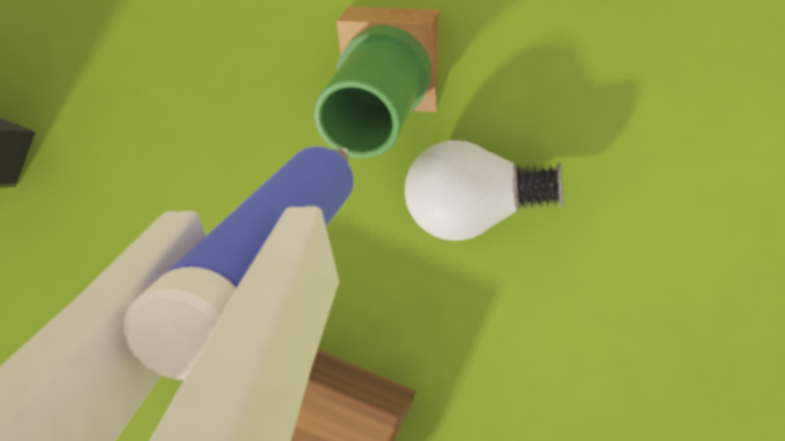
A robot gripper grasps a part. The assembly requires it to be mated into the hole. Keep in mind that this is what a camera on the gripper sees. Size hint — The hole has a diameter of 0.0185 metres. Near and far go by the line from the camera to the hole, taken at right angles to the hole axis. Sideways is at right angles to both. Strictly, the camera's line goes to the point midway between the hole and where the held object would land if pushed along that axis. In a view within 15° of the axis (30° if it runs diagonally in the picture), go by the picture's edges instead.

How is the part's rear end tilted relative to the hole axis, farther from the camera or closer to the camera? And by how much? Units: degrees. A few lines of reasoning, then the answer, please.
If it were straight, the part would be seen about 32° from end-on
It's seen about 23° from end-on
Its rear end leans 32 - 23 = 9° closer to the camera, so its leading end points farther from the camera
Answer: 9° closer
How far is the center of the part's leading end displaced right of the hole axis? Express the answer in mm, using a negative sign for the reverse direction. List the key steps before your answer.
Leading end at (345, 151), hole at (356, 121)
Gap along the axis ≈ 16.2 mm
Pushed straight in, it lands at (361, 123)
Its miss has a component of 5.1 px right
Scale that way ≈ 4.0 px/mm
Offset = 5.1 / 4.0 = 1.3 mm
Answer: 1.3
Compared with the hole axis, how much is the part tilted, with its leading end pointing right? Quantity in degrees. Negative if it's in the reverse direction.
5
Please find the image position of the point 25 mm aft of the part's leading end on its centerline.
(314, 185)
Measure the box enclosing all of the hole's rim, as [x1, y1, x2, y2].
[320, 88, 392, 152]
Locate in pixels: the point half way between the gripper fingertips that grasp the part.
(252, 249)
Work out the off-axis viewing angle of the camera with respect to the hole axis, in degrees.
30
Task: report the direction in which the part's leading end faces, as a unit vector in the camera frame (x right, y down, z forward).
[-0.01, -0.35, 0.94]
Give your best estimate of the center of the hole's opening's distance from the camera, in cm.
21.9 cm
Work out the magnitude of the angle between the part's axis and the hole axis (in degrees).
10
